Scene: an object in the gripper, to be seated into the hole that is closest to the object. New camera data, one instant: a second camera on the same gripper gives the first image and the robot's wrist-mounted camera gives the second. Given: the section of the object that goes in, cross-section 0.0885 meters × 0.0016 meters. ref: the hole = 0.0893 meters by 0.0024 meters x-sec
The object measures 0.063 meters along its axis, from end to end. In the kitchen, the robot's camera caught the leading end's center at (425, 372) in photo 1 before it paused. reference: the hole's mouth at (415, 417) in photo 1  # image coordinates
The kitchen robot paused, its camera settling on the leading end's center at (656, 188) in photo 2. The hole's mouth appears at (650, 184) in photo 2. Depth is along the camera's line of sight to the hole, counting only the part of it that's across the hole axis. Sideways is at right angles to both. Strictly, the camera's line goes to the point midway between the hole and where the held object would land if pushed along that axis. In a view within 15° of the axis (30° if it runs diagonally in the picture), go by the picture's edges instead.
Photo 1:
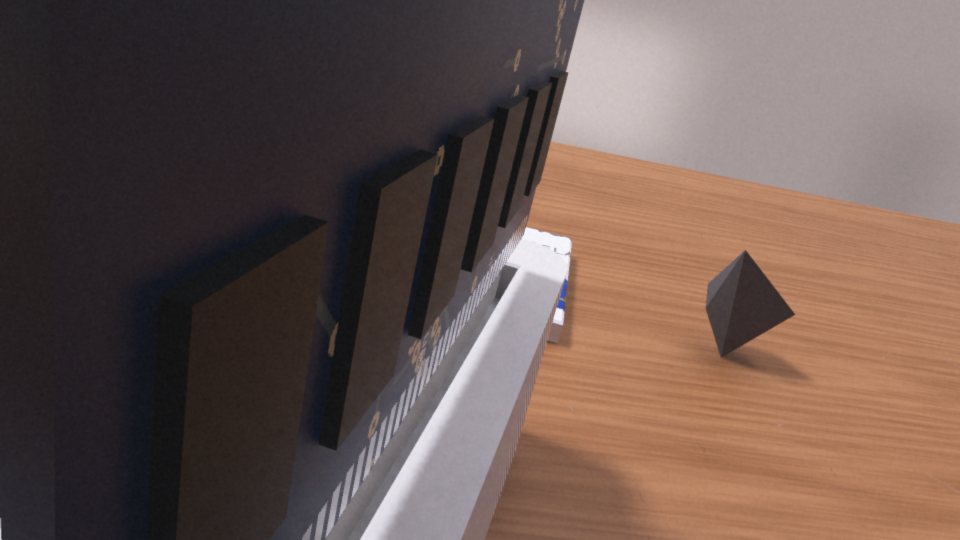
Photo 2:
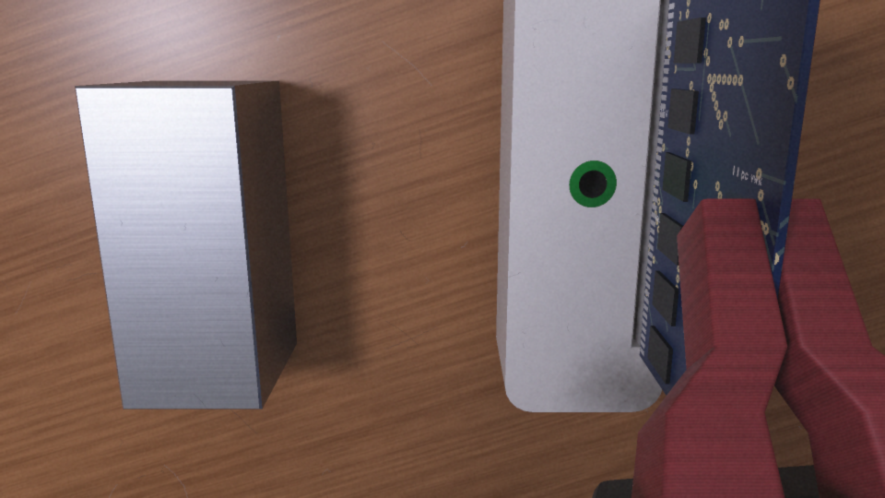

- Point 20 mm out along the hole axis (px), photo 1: (459, 217)
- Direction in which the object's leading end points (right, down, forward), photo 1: [-0.22, 0.90, 0.39]
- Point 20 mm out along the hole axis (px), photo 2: (676, 199)
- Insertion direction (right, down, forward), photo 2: [0.00, -0.28, 0.96]
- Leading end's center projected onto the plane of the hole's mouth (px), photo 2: (650, 184)
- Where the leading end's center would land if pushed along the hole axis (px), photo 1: (415, 418)

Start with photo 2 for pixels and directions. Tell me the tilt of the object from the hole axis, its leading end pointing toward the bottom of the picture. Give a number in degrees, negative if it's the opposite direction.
0

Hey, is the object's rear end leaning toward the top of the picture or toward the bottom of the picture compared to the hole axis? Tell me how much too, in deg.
0°

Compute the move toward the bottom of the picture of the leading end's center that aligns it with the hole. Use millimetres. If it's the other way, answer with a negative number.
-0.1

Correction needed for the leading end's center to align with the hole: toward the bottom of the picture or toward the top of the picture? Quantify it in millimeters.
Up, 0.1 mm

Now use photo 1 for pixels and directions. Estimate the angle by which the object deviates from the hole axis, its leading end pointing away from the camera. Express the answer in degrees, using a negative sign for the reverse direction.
0

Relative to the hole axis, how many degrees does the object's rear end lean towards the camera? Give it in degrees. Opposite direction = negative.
0

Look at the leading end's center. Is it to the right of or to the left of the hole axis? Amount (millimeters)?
0.0 mm
